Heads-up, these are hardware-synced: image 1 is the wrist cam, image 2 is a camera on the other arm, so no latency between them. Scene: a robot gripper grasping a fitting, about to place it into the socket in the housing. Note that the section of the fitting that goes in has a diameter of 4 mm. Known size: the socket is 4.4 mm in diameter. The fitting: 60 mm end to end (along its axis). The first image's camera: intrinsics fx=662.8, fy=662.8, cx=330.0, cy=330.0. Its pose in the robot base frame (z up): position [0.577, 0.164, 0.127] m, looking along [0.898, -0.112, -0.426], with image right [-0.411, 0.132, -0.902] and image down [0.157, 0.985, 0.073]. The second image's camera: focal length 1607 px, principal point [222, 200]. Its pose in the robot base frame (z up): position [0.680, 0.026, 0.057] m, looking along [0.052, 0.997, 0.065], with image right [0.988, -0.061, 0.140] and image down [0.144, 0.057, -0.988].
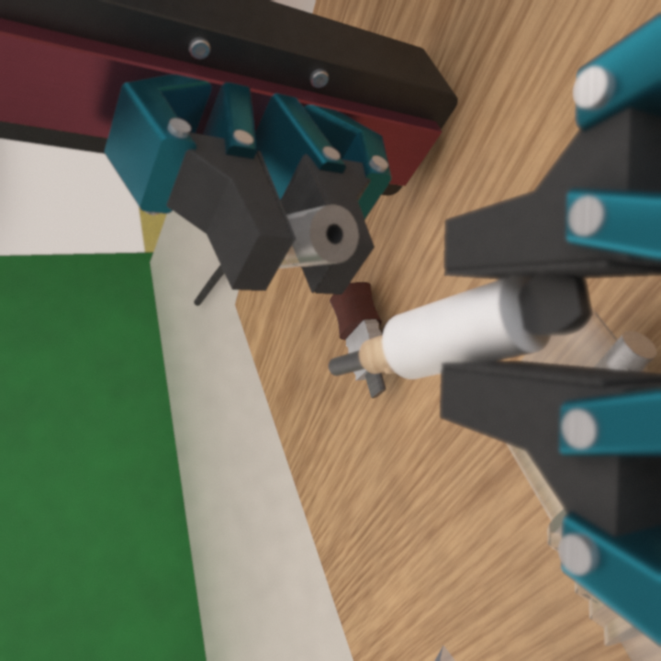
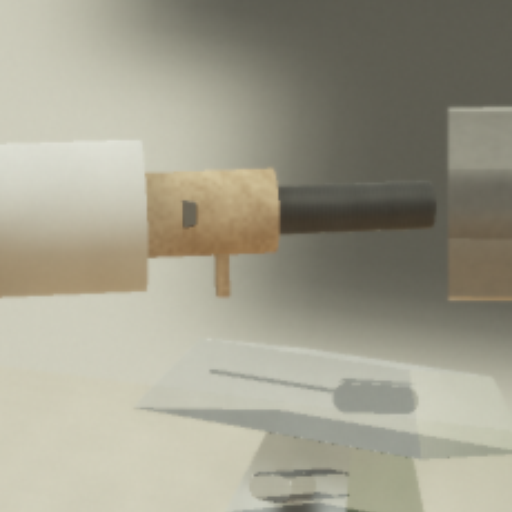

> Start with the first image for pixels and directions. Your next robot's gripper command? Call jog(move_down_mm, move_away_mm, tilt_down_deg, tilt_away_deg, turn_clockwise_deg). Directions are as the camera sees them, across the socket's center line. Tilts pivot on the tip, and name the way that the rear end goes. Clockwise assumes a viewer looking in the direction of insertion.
jog(-28.1, 1.0, 14, -3, 0)
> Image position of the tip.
[335, 367]
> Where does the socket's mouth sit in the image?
[334, 234]
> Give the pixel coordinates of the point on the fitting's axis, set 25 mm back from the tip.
[414, 344]
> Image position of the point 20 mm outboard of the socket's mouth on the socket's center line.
[393, 224]
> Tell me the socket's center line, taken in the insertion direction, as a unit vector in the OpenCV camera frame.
[-0.54, -0.03, 0.84]
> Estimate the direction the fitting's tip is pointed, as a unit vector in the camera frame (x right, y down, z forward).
[-0.56, 0.21, 0.80]
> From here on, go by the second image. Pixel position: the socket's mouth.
[448, 203]
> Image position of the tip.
[430, 204]
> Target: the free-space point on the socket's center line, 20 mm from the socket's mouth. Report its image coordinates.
[140, 203]
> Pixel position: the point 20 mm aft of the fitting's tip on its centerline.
[185, 213]
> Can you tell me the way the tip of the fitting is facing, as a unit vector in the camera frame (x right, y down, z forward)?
[0.99, -0.04, 0.10]
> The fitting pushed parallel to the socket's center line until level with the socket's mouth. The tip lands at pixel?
[447, 204]
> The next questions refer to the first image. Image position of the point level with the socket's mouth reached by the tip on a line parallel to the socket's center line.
[332, 366]
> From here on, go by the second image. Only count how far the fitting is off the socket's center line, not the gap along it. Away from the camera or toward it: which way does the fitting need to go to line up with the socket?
toward
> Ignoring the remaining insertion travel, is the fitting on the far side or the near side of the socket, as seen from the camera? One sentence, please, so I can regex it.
It is on the far side.
